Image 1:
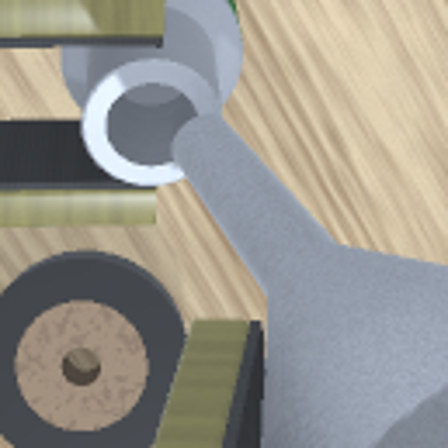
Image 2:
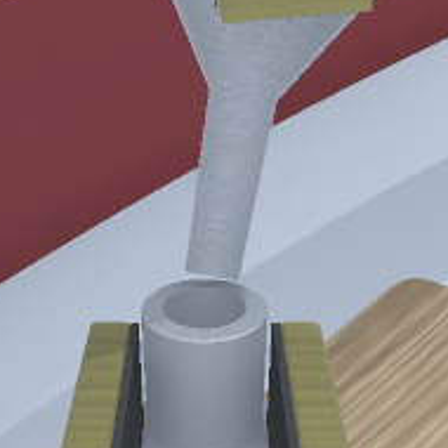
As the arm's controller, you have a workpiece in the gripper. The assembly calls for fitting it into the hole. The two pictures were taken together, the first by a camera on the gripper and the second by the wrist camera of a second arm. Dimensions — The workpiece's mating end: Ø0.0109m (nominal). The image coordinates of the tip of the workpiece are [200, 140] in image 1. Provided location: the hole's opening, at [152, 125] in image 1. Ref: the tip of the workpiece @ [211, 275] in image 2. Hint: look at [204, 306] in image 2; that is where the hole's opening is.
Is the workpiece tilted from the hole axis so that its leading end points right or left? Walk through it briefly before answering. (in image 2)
Leading end at [211, 275]
30 mm back along its center line: [243, 92]
If it were straight, that would be at [211, 92]
The difference has a component of 33.8 px right
At about 6.61 px/mm, that's 33.8 / 6.61 = 5.1 mm
Its tail end leans asin(5.1 / 30) = 10° that way, so its leading end points left
Answer: Left
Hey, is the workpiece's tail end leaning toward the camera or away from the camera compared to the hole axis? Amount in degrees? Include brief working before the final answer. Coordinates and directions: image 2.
If it were straight, the workpiece would be seen about 63° from end-on
It's seen about 87° from end-on
Its tail end leans 87 - 63 = 24° away from the camera, so its leading end points toward the camera
Answer: Away, 24°
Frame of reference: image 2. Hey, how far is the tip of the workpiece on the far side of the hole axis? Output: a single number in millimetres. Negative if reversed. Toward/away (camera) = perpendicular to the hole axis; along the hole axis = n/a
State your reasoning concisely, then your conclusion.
Image 2: leading end at [211, 275], hole at [204, 306]
Image 1: leading end at [200, 140], hole at [152, 125]
Let g be the gap along the axis, d the offset away from image 2's camera, and s the offset to the right in image 2
s ≈ 1.2 mm
In image 2 it looks 5.1 mm out along the axis: 0.87 g + 0.49 d = 5.1
In image 1 it looks 6.6 mm across the axis (right is positive): 1.0 d - 0.05 s = 6.6
Solving: g = 2.1 mm, d = 6.7 mm
Answer: +6.7
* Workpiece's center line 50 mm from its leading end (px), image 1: [398, 392]
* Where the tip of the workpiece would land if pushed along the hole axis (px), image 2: [211, 286]
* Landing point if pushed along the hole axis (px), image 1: [199, 133]
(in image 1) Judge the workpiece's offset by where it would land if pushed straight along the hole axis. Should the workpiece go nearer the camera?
Yes
